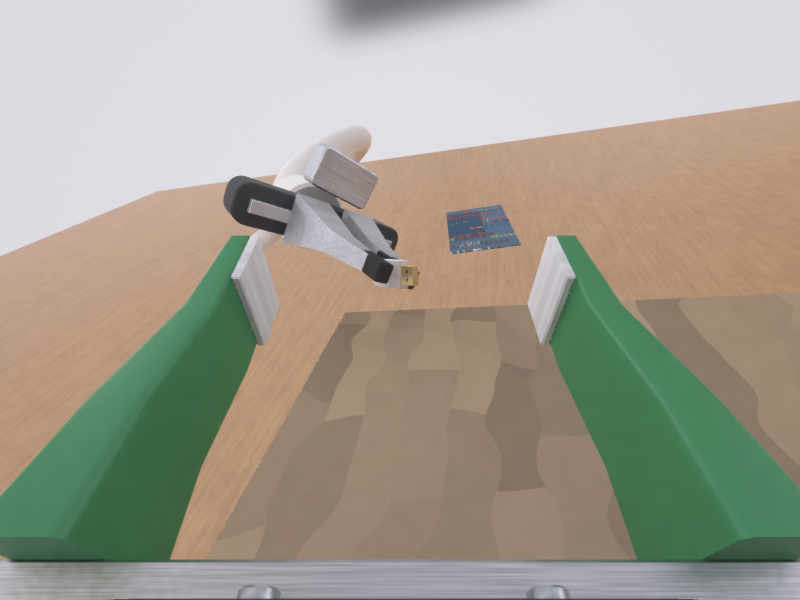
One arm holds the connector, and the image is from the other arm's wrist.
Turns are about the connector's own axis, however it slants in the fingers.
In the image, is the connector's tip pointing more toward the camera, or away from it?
Toward
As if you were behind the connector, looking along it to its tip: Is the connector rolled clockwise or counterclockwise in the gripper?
Clockwise
